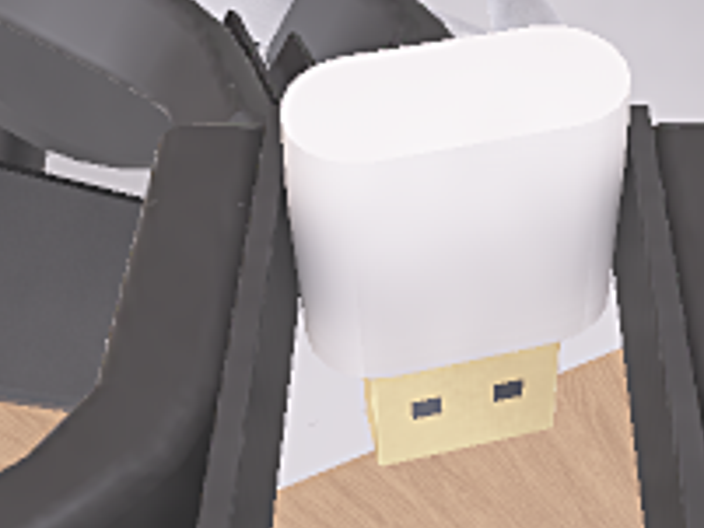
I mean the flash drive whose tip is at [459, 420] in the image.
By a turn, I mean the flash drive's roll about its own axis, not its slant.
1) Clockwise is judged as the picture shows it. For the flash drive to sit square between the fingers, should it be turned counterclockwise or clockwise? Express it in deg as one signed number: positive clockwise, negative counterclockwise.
14

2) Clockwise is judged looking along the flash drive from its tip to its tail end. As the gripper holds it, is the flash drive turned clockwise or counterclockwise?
Clockwise
